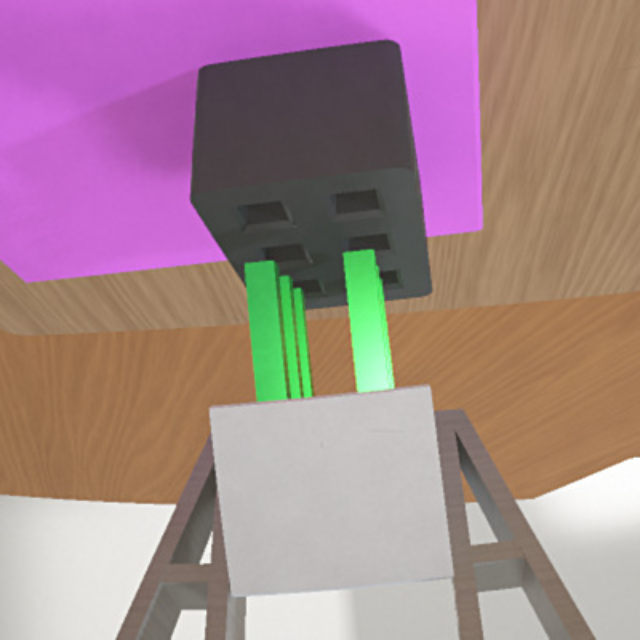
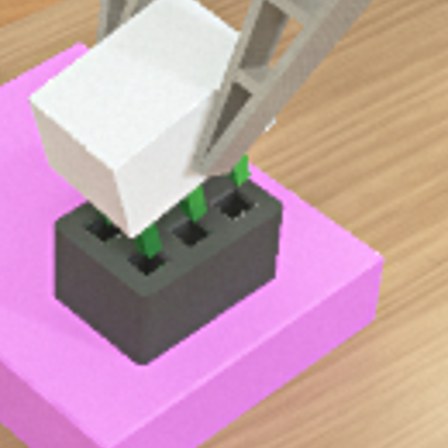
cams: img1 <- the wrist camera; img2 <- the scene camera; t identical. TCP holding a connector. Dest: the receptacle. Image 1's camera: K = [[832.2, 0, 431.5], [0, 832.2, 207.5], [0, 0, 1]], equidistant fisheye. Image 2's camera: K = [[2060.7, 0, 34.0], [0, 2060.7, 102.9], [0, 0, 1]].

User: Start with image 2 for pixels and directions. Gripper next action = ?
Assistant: Tilt the connector's back end 10 deg right and 12 deg away from the camera, pivoting on its leading end. Twist it 3 deg counterclockwise, as seen from its back end. Shift the connector 1.5 mm towards the camera. Then slide it straight in.
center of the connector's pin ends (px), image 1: [321, 274]
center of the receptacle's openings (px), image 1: [325, 252]
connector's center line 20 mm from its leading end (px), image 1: [336, 422]
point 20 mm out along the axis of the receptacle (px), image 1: [333, 390]
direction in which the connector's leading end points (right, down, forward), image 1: [-0.12, -0.97, 0.23]
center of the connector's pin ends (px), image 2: [174, 195]
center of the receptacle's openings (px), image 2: [169, 214]
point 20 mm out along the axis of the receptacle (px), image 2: [174, 140]
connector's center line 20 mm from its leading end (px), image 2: [159, 135]
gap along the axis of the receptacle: 4.0 mm
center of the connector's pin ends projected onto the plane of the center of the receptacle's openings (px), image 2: [173, 209]
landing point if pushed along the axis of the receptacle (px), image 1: [319, 247]

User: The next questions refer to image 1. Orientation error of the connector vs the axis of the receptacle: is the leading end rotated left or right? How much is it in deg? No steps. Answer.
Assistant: 3 deg left

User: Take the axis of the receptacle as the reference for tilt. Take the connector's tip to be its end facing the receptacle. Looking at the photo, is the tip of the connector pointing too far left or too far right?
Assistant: It's pointing too far left.
